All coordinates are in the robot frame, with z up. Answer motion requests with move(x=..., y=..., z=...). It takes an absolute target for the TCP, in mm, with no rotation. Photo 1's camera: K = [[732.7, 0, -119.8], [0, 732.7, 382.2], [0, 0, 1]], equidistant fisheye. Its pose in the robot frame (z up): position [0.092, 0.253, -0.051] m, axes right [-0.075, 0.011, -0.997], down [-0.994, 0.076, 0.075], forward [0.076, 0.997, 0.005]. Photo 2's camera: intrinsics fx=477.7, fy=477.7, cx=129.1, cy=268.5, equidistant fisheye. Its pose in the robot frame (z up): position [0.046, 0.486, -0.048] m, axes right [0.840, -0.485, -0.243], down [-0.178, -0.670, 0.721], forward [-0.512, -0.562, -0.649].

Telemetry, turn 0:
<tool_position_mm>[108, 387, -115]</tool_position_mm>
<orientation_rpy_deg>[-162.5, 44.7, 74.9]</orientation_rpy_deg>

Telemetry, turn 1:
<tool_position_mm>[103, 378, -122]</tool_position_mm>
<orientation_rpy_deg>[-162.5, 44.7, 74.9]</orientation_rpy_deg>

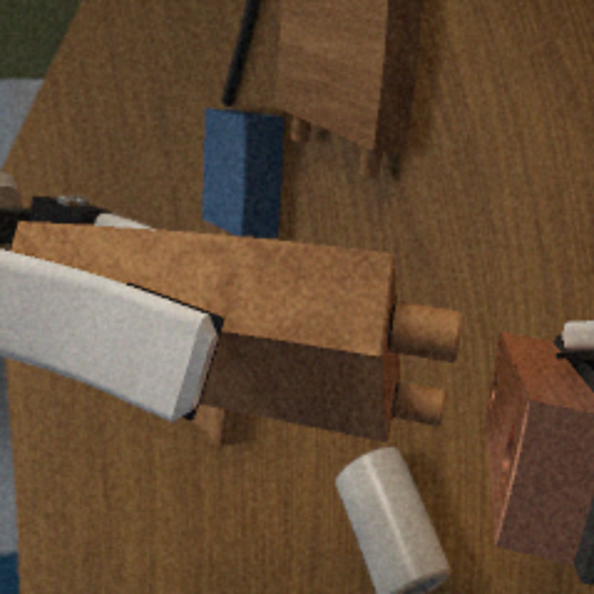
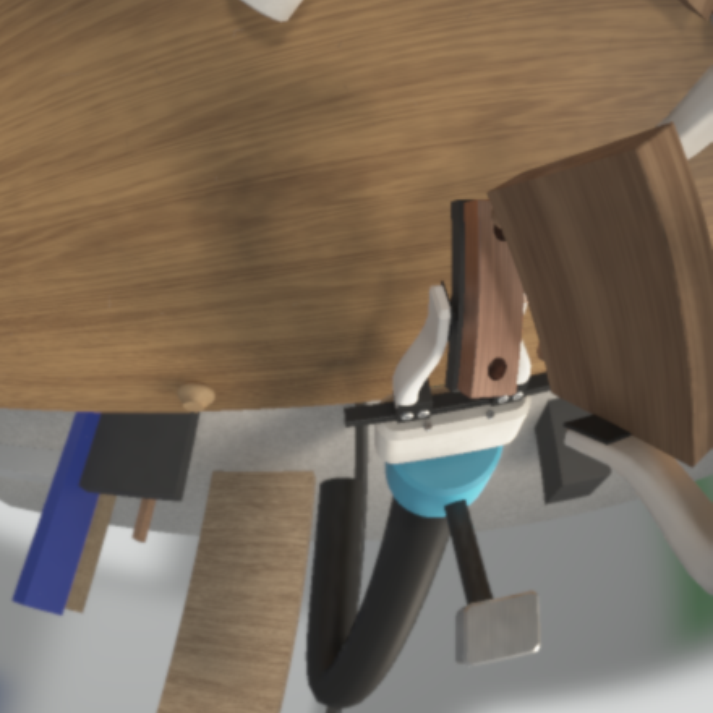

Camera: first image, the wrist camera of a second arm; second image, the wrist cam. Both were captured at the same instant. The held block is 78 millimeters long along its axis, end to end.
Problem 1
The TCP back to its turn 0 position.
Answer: move(x=108, y=387, z=-115)
